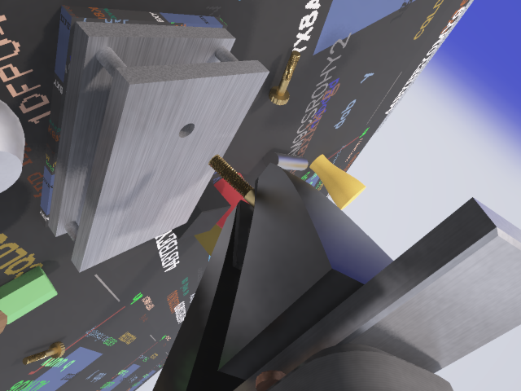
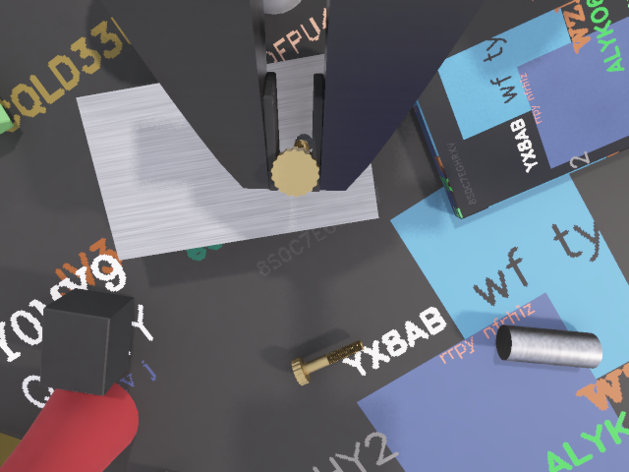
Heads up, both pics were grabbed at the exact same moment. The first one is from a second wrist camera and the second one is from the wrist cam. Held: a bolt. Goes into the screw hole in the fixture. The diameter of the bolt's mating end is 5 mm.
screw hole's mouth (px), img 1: (186, 130)
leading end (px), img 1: (213, 159)
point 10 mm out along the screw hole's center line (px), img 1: (204, 150)
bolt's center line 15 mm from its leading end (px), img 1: (245, 190)
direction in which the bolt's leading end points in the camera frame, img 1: [-0.72, -0.68, 0.10]
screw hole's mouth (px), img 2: (303, 143)
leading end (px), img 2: (301, 147)
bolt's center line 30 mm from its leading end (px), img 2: (295, 172)
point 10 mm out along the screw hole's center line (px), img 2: (302, 143)
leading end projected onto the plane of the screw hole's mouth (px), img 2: (302, 146)
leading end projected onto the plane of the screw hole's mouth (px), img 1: (188, 131)
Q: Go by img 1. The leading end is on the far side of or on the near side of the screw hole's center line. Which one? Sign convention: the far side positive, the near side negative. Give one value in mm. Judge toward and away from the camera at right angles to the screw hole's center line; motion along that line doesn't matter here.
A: +1
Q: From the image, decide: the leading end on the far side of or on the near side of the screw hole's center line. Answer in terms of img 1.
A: far side
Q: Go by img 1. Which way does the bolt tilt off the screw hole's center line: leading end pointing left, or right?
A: left
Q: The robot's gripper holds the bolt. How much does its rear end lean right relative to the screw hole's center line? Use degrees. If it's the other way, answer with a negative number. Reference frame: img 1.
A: +5
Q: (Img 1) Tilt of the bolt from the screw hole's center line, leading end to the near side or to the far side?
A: near side
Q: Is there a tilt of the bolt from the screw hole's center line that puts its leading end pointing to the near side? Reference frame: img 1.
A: yes
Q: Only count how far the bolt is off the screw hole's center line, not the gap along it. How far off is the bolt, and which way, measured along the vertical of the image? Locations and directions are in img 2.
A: 1 mm toward the bottom
